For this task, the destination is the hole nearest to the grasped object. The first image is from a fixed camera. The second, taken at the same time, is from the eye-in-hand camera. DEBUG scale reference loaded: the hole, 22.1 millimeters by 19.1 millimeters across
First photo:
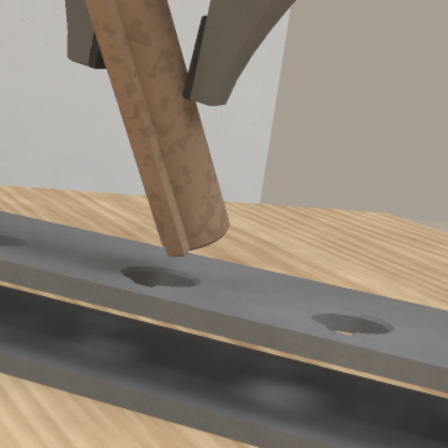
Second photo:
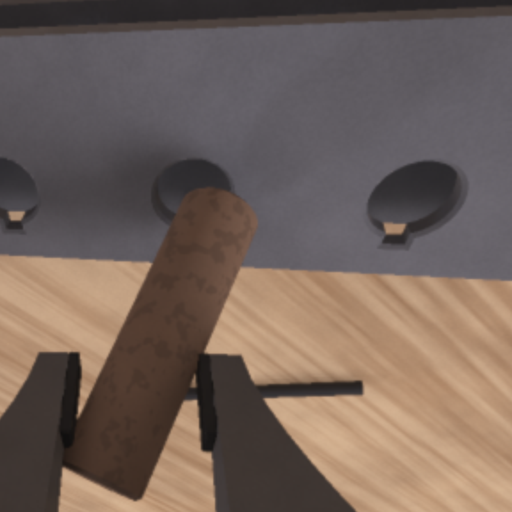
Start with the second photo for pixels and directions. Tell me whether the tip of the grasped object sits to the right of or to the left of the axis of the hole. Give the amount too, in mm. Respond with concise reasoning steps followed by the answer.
Leading end at [220, 212], hole at [192, 196]
Gap along the axis ≈ 11.6 mm
Pushed straight in, it lands at [222, 186]
Its miss has a component of 28.6 px right
Scale that way ≈ 4.06 px/mm
Offset = 28.6 / 4.06 = 7.0 mm
Final answer: right, 7.0 mm
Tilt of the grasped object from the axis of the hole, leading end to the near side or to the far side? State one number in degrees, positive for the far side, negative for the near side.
-21
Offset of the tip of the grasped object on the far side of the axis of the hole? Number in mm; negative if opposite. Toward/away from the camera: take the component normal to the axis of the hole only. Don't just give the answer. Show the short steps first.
The second photo: leading end at [220, 212], hole at [192, 196]
The first photo: leading end at [196, 236], hole at [160, 276]
Let g be the gap along the axis, d the offset away from the second photo's camera, and s the offset to the right in the second photo
s ≈ 7.0 mm
In the second photo it looks 2.9 mm out along the axis: 0.52 g + 0.85 d - 0.04 s = 2.9
In the first photo it looks 11.3 mm out along the axis: 0.98 g - 0.2 d - 0.09 s = 11.3
Solving: g = 11.5 mm, d = -3.3 mm
Final answer: -3.3
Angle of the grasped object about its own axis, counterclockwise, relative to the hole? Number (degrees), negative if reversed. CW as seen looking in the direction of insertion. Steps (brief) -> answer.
Across its leading end, its midline runs from [187, 203] to [254, 222]
Matched to the hole, that would run from [187, 204] to [254, 221]
So it's rolled about 2° clockwise
Final answer: -2
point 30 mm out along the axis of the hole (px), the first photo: [176, 161]
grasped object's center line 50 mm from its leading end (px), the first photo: [140, 47]
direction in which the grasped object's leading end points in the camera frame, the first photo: [0.27, 0.87, 0.42]
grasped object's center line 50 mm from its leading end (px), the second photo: [133, 405]
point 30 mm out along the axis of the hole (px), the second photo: [181, 272]
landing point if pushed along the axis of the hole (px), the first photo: [190, 280]
